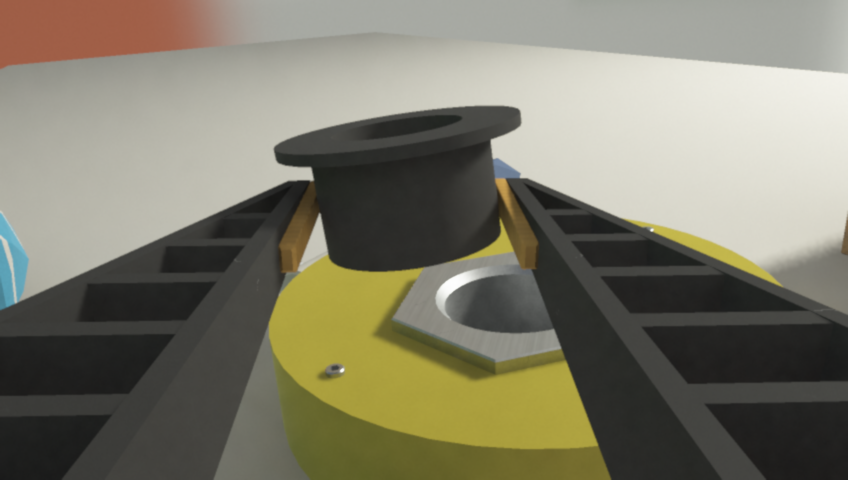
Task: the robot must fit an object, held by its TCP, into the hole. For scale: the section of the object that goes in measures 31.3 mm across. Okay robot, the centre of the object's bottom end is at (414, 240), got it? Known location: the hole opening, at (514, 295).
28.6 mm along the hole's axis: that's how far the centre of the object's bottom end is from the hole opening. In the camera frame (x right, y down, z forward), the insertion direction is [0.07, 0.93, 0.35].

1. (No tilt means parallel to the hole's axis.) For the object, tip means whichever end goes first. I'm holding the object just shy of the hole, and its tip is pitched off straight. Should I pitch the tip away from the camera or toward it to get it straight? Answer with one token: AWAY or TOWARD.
AWAY
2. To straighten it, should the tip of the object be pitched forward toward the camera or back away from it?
The tip should be pitched back away from the camera.
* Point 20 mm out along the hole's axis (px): (512, 217)
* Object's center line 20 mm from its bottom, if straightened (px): (406, 130)
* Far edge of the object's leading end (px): (420, 217)
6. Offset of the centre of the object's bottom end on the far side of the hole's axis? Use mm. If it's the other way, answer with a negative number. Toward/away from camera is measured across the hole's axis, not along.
-35.4
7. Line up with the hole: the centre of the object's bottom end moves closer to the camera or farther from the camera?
Farther
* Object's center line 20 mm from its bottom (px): (397, 130)
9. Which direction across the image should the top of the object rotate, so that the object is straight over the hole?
Right
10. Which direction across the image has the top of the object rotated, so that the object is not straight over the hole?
Left
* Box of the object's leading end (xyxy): [328, 215, 501, 271]
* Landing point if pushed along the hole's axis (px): (424, 377)
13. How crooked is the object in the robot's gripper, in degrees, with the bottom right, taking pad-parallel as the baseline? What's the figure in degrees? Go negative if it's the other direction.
8
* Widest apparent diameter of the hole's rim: 143 px
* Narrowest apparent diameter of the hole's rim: 62 px
